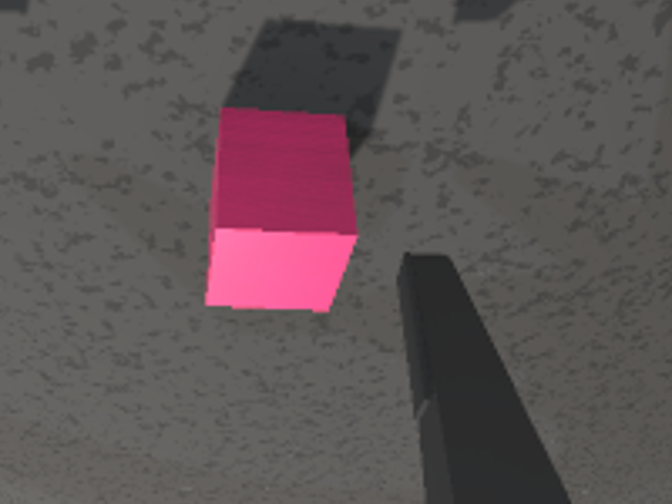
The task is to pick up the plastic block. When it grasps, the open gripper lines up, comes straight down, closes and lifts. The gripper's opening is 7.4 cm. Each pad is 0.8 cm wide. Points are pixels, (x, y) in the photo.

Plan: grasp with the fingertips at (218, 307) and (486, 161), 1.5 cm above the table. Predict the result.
It slips out as the fingers close.
